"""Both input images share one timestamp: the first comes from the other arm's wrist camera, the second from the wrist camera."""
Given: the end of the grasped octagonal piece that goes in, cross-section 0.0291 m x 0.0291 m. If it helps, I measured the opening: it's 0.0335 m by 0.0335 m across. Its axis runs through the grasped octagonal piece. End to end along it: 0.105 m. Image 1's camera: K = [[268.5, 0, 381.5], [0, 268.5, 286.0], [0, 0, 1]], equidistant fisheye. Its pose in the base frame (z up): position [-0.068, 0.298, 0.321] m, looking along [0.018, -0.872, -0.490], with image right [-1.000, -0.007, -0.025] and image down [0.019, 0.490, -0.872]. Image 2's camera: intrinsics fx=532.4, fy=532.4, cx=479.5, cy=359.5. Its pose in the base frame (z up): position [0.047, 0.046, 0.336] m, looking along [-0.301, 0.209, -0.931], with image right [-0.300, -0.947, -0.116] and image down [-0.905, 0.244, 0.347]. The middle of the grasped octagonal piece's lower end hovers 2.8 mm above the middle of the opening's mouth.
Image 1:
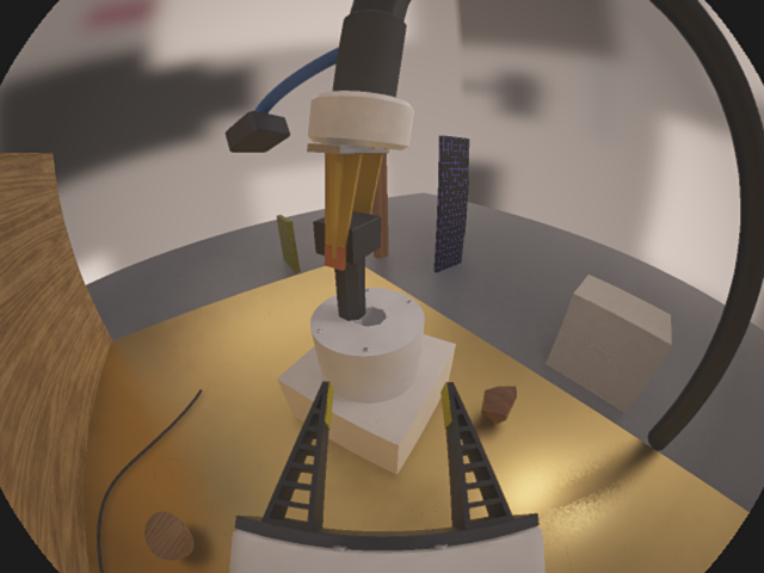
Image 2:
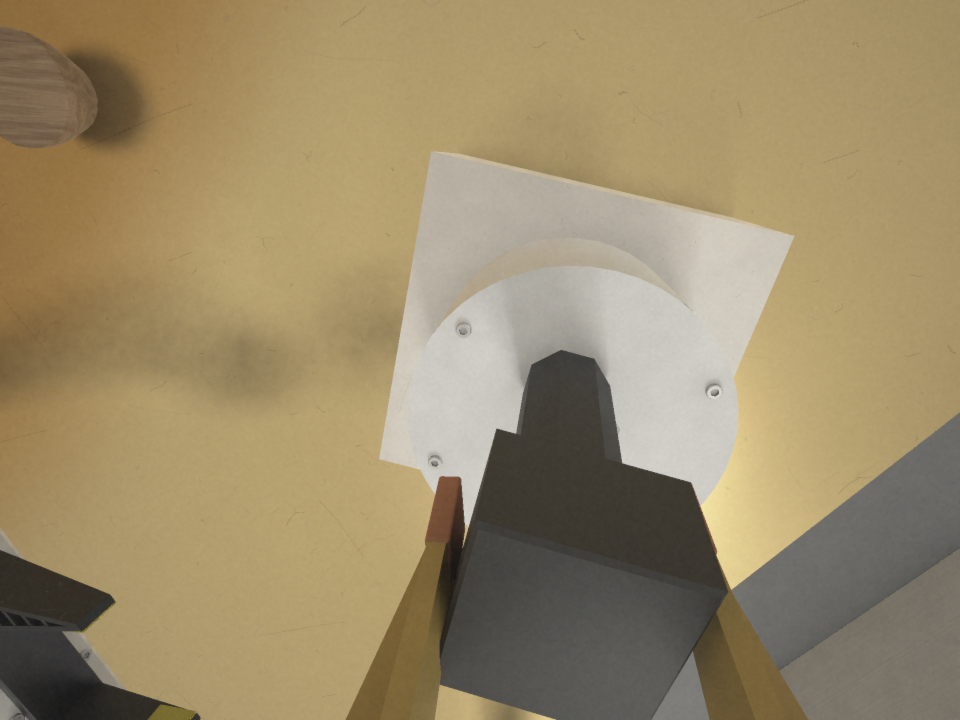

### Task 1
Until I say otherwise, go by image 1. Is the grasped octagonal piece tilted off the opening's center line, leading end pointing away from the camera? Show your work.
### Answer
If it were straight, the grasped octagonal piece would be seen about 56° from end-on
It's seen about 52° from end-on
Its back end leans 56 - 52 = 4° towards the camera, so its leading end points away from the camera
Answer: Yes

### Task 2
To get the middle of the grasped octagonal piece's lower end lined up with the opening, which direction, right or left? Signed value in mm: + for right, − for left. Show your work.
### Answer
Leading end at (351, 312), opening at (369, 315)
Gap along the axis ≈ 2.8 mm
Pushed straight in, it lands at (351, 314)
Its miss has a component of 17.5 px left
Scale that way ≈ 0.92 px/mm
Offset = 17.5 / 0.92 = 19.0 mm
Answer: 19.0

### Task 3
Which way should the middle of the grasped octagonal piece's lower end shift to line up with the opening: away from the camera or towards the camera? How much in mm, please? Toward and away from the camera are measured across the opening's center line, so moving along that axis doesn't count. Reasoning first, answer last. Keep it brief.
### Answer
Image 1: leading end at (351, 312), opening at (369, 315)
Image 2: leading end at (565, 389), opening at (568, 434)
Let g be the gap along the axis, d the offset away from image 1's camera, and s the offset to the right in image 1
s ≈ -19.0 mm
In image 1 it looks 5.4 mm out along the axis: 0.81 g + 0.58 d + 0.02 s = 5.4
In image 2 it looks 0.2 mm across the axis (right is positive): 0.96 d + 0.29 s = 0.2
Solving: g = 2.9 mm, d = 5.9 mm
Answer: Towards, 5.9 mm

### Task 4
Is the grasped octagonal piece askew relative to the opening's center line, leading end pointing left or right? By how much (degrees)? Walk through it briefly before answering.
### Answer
Leading end at (351, 312)
50 mm back along its center line: (349, 271)
If it were straight, that would be at (347, 270)
The difference has a component of 2.0 px right
At about 1.01 px/mm, that's 2.0 / 1.01 = 2.0 mm
Its back end leans asin(2.0 / 50) = 2° that way, so its leading end points left
Answer: Left, 2°
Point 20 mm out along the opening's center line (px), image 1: (368, 300)
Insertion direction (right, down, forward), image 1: [0.03, 0.87, 0.49]
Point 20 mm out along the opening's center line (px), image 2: (571, 462)
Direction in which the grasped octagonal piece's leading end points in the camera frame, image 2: [0.15, -0.40, 0.90]
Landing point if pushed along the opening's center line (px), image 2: (565, 386)
